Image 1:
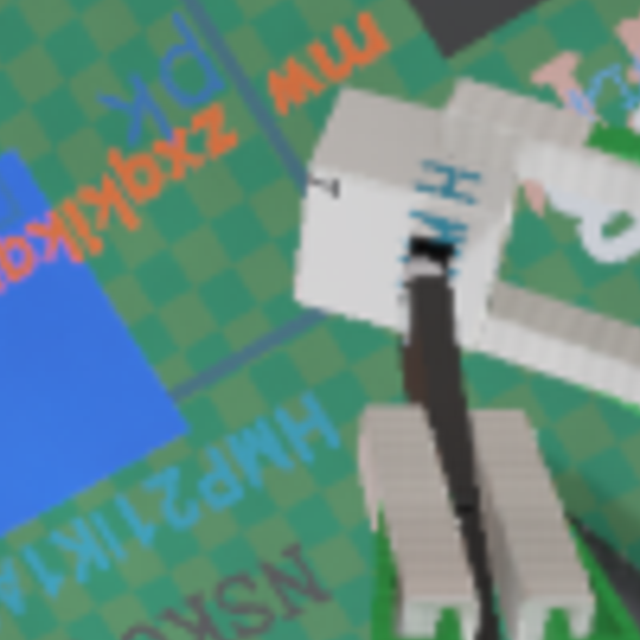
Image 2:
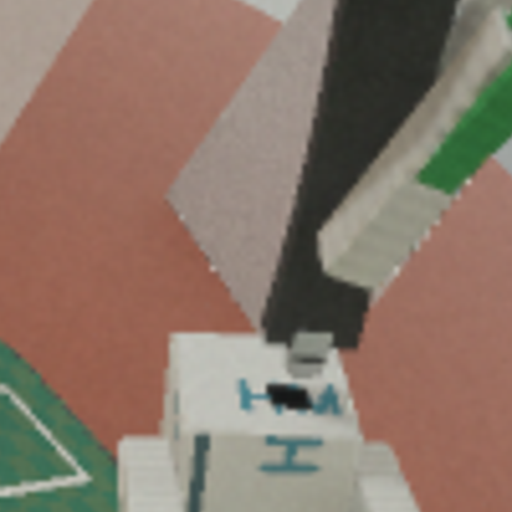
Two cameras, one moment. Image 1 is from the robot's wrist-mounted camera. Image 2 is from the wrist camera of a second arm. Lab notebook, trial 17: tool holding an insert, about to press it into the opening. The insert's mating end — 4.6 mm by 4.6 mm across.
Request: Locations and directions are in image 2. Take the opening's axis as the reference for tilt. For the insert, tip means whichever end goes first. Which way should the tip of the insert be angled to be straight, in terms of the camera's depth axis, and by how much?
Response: Toward the camera, 19°
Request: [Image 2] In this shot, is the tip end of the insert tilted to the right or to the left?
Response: It's tilted to the left.
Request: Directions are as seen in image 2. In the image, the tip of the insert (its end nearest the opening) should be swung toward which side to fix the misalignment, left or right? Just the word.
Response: right
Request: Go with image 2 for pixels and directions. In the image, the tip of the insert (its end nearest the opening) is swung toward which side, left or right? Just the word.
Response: left
